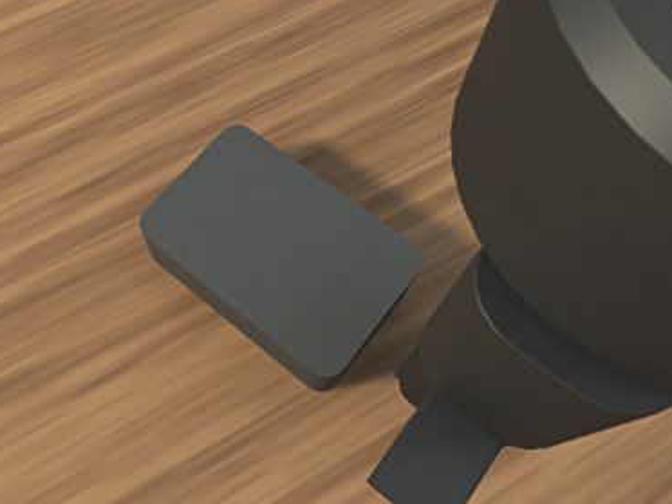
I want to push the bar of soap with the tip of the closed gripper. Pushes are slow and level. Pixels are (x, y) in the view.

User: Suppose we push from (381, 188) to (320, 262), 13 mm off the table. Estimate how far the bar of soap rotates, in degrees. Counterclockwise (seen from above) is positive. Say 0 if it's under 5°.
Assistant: -23

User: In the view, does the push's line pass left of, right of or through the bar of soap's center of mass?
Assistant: Right of it

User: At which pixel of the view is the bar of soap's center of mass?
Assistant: (277, 253)

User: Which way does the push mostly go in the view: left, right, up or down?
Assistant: down
